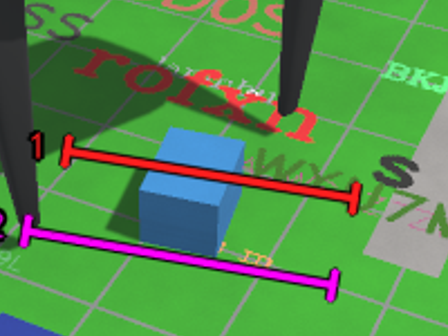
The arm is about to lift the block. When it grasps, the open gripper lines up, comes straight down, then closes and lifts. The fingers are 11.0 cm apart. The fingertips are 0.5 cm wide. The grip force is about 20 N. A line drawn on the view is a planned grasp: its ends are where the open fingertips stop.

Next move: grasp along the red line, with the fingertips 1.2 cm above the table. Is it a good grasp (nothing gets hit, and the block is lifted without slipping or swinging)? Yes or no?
Yes
